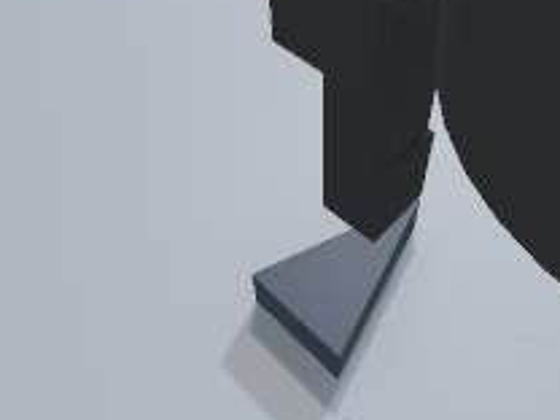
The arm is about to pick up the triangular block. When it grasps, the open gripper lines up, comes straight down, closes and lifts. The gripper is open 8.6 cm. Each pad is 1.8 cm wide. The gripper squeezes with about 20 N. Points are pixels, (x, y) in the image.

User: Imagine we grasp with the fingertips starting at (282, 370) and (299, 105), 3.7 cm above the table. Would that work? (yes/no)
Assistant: no
